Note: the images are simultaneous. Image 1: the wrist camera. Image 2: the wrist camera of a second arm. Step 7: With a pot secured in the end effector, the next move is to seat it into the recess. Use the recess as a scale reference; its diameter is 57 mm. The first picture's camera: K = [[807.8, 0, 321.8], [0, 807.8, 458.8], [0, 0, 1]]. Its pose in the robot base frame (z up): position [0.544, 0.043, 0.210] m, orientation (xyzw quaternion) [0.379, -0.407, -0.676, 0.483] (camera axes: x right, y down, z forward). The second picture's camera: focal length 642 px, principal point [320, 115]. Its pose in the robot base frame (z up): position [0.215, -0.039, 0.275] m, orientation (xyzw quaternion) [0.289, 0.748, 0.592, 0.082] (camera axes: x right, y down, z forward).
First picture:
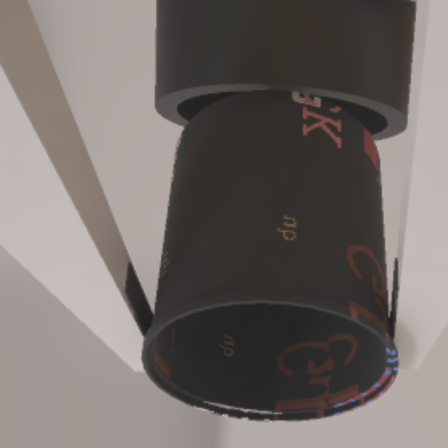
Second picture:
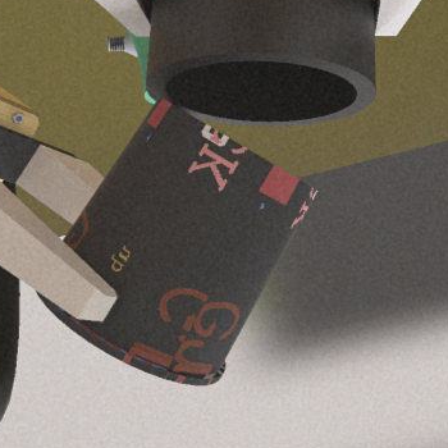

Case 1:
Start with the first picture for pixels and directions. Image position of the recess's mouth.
[283, 119]
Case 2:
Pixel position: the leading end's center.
[278, 170]
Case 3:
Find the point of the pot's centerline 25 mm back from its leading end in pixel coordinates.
[275, 249]
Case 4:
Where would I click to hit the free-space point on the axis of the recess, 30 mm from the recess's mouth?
[278, 233]
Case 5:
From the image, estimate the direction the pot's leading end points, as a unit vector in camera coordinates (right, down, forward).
[0.01, -0.93, 0.36]
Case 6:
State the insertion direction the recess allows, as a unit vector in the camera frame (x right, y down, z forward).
[0.05, -0.98, -0.18]
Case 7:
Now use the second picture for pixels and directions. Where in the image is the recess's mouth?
[262, 95]
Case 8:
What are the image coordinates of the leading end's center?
[239, 144]
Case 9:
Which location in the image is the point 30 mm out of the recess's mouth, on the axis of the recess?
[259, 194]
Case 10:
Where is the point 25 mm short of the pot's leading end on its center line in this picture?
[195, 217]
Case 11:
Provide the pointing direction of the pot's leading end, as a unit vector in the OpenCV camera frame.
[0.51, -0.85, 0.11]
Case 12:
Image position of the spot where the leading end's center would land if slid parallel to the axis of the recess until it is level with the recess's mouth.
[241, 98]
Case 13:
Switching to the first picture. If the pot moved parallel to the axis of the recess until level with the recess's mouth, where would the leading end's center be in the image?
[280, 112]
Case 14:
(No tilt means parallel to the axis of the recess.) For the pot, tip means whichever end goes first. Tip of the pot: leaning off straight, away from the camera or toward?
Away
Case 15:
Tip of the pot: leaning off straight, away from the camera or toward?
Away
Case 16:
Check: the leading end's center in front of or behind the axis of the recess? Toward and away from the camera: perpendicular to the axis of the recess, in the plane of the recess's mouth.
In front
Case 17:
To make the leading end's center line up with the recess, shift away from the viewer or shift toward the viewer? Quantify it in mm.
Away, 7.3 mm
